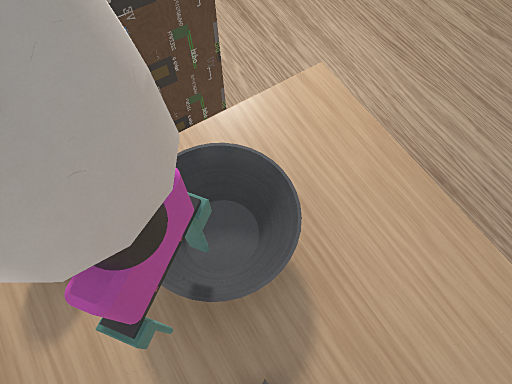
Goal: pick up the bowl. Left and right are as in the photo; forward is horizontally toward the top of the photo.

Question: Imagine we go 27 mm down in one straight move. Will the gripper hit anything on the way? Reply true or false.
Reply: false
